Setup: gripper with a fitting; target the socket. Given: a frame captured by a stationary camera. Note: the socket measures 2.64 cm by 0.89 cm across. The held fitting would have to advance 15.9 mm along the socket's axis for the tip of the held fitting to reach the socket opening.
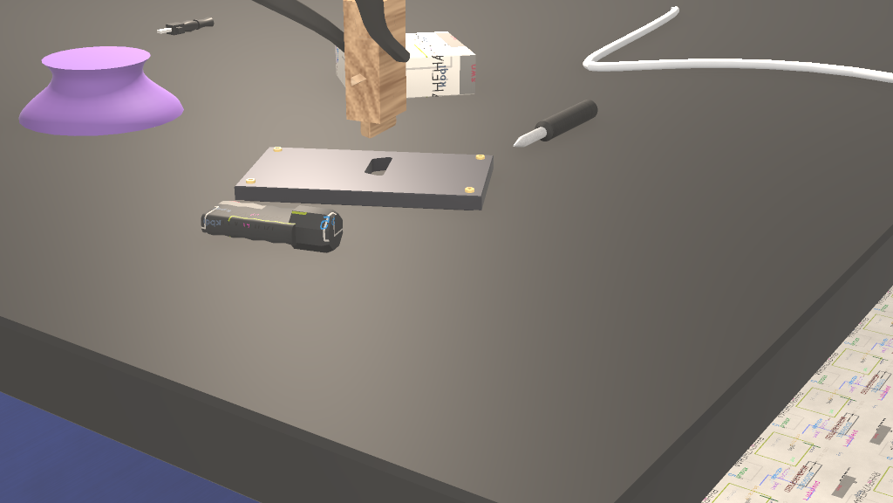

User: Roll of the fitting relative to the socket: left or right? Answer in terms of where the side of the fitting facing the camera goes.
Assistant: Left
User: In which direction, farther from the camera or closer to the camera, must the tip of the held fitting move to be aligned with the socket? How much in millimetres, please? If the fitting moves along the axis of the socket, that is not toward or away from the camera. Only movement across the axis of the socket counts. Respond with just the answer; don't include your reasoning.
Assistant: Farther, 0.2 mm
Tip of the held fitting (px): (377, 130)
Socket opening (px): (378, 165)
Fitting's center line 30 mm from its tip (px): (375, 61)
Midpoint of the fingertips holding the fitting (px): (379, 55)
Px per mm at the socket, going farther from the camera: 0.7
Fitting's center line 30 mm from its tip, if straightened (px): (375, 61)
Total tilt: 0°
